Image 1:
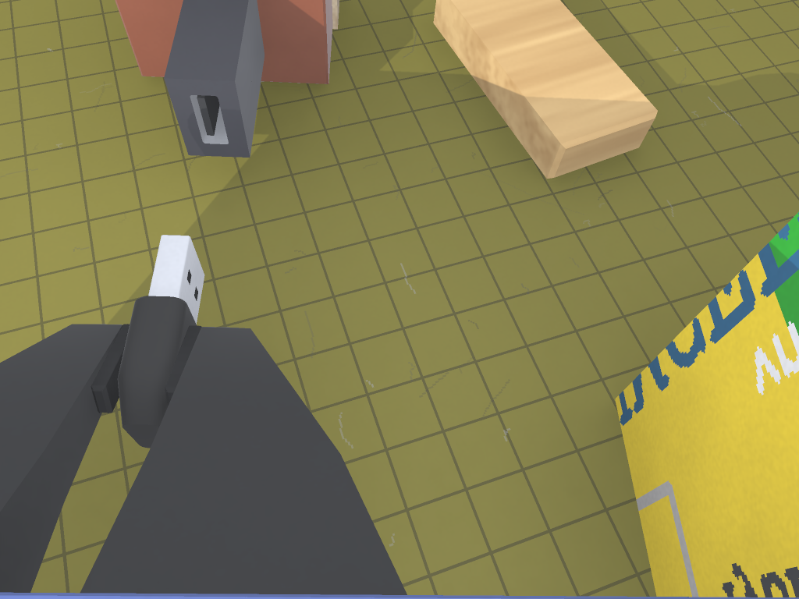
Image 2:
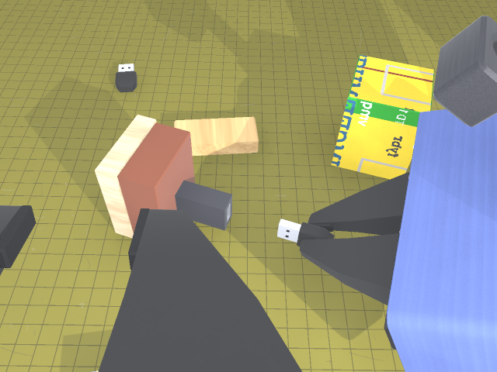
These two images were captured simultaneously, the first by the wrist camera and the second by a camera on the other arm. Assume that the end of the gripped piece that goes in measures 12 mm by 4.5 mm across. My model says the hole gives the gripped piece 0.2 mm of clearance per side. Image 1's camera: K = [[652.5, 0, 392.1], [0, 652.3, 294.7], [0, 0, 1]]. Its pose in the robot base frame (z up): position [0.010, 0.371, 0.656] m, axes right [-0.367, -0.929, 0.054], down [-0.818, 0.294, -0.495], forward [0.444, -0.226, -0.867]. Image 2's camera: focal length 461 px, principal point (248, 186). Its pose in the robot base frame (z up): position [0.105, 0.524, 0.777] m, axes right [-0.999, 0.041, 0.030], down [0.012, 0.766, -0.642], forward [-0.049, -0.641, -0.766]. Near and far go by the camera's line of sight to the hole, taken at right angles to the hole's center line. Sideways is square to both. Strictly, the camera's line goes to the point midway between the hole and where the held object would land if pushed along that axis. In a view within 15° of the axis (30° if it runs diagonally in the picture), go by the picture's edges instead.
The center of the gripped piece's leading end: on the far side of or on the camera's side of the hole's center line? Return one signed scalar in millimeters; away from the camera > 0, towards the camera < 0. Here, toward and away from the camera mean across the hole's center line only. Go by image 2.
-0.2
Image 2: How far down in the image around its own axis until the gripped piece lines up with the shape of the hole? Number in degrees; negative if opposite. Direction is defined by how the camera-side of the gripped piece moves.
0
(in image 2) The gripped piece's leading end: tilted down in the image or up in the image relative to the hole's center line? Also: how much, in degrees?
0°
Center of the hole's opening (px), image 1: (210, 120)
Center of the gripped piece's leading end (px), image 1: (184, 255)
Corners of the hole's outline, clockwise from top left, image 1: (189, 94), (217, 96), (228, 144), (203, 143)
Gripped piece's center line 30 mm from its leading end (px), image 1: (150, 433)
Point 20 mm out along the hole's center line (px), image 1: (193, 206)
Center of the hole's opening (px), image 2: (228, 212)
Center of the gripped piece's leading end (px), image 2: (278, 227)
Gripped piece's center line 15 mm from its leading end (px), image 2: (304, 235)
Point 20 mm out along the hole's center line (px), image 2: (261, 222)
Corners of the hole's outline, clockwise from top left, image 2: (230, 202), (230, 215), (227, 222), (227, 209)
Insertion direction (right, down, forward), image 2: [-0.94, -0.27, 0.19]
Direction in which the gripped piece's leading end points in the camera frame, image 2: [-0.94, -0.27, 0.19]
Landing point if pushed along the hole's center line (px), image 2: (228, 212)
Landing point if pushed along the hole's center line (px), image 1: (209, 119)
